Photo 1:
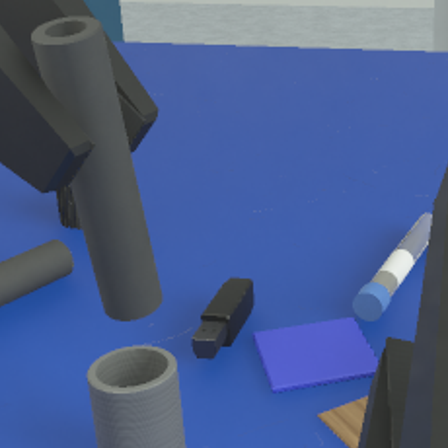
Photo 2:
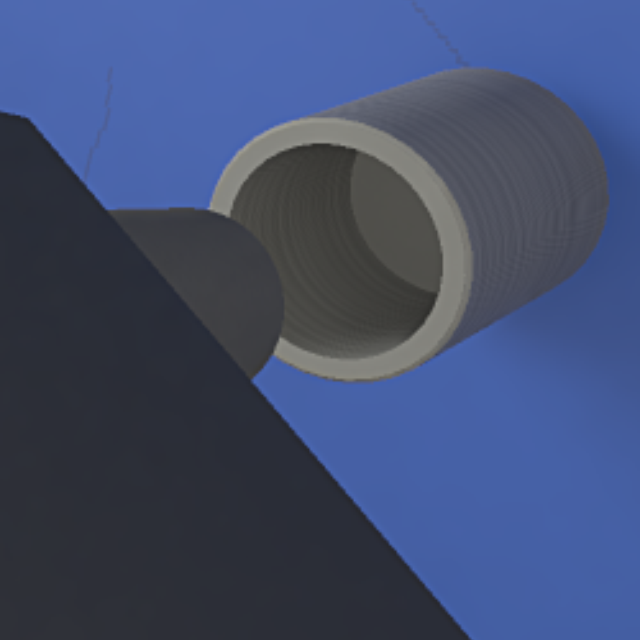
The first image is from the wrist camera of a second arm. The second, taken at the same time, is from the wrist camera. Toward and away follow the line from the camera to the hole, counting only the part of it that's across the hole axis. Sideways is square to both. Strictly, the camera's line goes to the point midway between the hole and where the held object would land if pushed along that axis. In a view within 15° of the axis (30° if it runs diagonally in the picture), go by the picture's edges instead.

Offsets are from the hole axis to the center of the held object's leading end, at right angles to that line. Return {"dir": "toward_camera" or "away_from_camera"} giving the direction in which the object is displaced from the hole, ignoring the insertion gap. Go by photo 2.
{"dir": "away_from_camera"}

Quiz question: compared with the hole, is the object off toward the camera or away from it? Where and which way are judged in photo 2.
Away from it

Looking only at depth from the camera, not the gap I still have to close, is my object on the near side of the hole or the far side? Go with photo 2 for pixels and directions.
It's on the far side.

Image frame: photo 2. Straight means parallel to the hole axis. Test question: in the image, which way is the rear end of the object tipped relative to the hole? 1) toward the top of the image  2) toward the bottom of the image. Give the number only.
1

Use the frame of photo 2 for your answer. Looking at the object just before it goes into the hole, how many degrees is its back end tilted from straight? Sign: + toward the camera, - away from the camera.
+8°

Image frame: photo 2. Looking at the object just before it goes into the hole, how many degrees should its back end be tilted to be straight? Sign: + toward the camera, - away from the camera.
-8°

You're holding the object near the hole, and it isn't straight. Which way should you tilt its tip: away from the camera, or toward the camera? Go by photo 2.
toward
